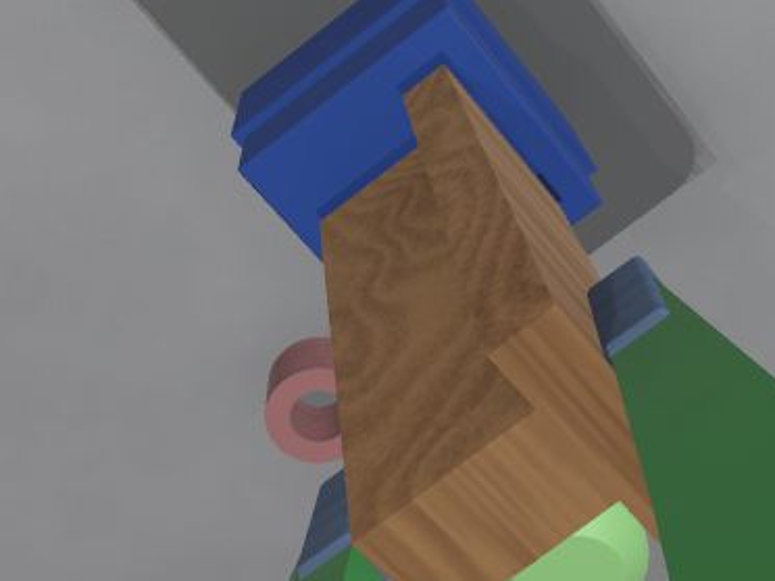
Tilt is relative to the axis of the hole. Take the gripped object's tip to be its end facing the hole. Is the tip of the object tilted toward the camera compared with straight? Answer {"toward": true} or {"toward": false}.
{"toward": true}
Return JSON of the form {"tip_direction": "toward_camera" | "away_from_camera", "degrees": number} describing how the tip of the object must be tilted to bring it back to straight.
{"tip_direction": "away_from_camera", "degrees": 2.9}
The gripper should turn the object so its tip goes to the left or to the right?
So the tip goes to the right.
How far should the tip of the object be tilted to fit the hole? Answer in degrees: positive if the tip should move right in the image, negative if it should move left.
+2.7°
